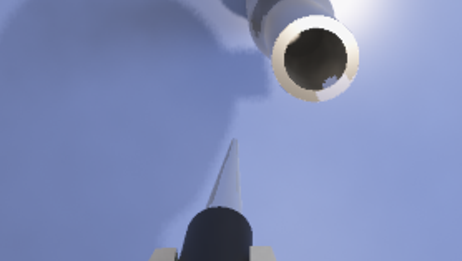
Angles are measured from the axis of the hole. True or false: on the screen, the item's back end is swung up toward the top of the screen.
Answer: False
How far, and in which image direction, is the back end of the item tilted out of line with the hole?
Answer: 3° to the left
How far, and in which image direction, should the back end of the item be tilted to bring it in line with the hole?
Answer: 3° to the right
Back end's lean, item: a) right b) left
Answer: b
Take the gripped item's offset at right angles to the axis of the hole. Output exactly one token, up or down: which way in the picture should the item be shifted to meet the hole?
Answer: up
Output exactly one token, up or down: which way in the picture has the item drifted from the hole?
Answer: down
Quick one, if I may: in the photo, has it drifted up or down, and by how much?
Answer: Down, 16 mm
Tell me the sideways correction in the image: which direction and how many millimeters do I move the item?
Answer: Right, 17 mm
